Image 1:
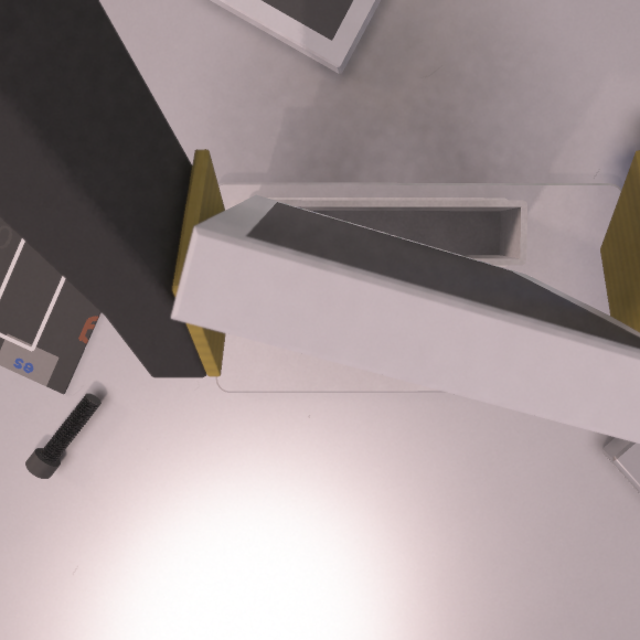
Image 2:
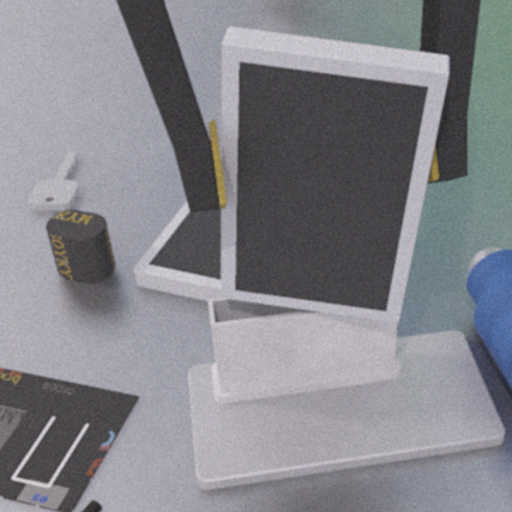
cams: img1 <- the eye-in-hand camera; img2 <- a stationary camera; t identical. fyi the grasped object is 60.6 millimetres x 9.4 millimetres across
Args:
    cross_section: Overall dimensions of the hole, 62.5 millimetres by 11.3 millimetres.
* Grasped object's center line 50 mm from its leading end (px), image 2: (323, 185)
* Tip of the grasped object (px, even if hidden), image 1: (388, 256)
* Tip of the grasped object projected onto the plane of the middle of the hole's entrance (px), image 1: (388, 255)

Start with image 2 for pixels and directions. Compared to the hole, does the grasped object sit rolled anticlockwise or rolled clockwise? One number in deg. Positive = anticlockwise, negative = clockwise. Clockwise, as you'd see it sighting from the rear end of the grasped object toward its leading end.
-16

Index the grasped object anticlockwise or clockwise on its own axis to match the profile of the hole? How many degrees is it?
Anticlockwise, 16°
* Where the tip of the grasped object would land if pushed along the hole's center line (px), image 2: (311, 309)
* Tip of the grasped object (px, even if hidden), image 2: (311, 301)
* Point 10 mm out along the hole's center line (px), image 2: (302, 278)

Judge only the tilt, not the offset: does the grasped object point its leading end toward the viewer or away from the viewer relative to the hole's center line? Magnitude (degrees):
Away, 4°

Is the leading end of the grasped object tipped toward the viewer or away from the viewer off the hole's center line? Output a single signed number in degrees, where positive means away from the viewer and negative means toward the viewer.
4

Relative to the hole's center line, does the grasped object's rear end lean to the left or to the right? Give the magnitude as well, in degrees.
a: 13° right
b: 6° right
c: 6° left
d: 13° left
b

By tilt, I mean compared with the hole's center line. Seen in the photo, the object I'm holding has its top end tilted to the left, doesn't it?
No

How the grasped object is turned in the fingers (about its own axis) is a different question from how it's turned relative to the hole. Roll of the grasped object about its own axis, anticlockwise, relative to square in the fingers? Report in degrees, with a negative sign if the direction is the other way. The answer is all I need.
-17

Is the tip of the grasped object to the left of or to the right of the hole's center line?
Right

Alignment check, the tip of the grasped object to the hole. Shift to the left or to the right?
Left
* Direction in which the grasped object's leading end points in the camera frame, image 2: [-0.08, 0.72, 0.69]
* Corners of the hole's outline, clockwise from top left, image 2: (212, 301), (386, 279), (394, 299), (214, 322)
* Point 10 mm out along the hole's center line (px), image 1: (377, 232)
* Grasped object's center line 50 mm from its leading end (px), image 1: (417, 289)

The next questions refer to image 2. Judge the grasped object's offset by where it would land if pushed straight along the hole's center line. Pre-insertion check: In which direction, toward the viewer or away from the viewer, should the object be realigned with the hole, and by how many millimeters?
Away from the viewer, 4.7 mm

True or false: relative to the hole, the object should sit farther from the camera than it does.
True
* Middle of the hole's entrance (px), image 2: (303, 300)
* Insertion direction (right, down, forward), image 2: [0.02, 0.76, 0.65]
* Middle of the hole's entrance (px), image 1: (378, 232)

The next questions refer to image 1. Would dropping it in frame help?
No

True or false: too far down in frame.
True
